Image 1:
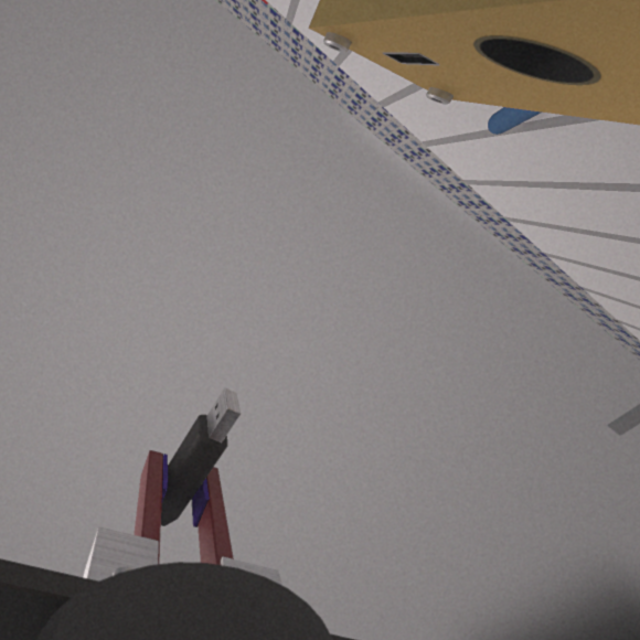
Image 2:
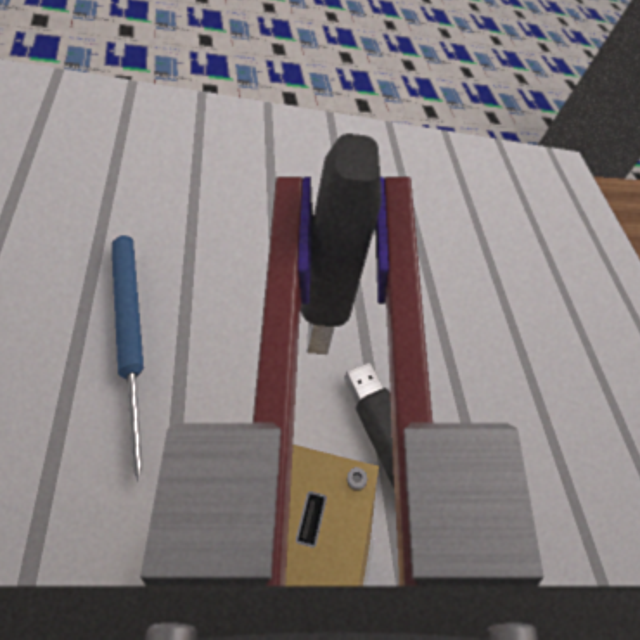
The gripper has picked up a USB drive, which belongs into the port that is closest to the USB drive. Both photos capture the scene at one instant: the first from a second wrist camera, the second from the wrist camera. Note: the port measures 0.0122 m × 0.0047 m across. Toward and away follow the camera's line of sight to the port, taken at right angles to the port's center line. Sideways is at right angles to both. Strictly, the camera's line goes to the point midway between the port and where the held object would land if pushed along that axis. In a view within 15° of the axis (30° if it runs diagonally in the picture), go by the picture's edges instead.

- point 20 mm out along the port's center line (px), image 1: (355, 161)
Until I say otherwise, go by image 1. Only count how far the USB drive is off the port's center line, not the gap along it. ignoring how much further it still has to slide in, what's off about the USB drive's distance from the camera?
it's too close
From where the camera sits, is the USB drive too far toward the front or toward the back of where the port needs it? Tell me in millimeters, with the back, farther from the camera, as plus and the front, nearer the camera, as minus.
-4.8 mm
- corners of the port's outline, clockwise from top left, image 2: (309, 493), (325, 497), (314, 545), (297, 540)
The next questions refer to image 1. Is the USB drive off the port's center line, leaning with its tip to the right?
yes
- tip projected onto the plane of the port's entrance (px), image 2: (312, 538)
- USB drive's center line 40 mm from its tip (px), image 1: (174, 490)
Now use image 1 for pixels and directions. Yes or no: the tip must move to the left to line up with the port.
yes
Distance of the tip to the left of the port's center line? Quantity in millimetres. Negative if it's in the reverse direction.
-1.1
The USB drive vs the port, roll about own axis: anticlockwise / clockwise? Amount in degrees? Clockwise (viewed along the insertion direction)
anticlockwise, 12.9°
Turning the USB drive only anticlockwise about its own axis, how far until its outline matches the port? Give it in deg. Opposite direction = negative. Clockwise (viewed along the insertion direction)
-12.9
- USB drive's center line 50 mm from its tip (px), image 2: (356, 163)
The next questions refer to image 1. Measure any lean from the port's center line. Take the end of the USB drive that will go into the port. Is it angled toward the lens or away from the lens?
Away from the lens
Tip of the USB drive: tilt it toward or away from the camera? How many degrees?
Toward, 7.6°
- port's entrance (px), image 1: (409, 58)
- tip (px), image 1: (232, 399)
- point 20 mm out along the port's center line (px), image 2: (312, 479)
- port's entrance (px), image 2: (311, 518)
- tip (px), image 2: (318, 327)
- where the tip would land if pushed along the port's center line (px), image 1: (417, 55)
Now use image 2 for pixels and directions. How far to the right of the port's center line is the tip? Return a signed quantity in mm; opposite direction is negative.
+0.5
